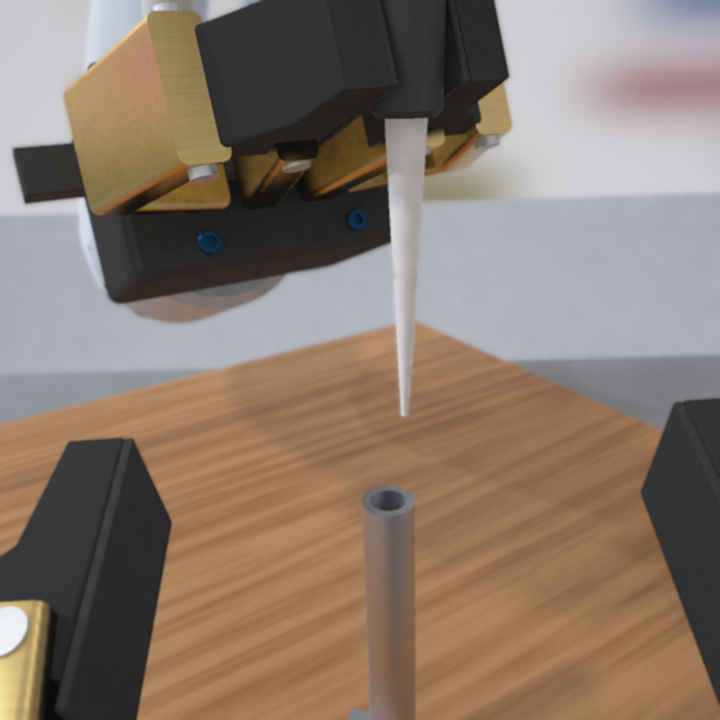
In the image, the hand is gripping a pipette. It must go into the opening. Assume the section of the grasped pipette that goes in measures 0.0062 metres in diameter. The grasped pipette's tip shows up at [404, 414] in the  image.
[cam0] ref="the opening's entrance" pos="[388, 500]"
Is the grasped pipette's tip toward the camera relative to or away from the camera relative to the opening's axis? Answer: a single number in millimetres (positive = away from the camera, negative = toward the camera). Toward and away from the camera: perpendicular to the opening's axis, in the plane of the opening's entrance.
-2
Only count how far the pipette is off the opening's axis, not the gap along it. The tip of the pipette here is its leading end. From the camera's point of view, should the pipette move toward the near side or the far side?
Toward the far side.
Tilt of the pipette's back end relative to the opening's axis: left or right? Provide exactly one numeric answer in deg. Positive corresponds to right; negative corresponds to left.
+0.7
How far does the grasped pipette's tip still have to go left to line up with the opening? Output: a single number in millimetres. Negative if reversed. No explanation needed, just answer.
+3
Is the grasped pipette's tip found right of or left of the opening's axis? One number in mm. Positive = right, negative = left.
+3
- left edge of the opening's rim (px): [370, 500]
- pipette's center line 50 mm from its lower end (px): [406, 100]
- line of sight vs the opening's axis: 56.1°
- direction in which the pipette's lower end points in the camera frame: [0.02, 0.93, 0.38]
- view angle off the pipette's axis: 63.3°
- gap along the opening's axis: 18 mm
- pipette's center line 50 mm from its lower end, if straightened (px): [401, 101]
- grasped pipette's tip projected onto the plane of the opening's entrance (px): [405, 507]
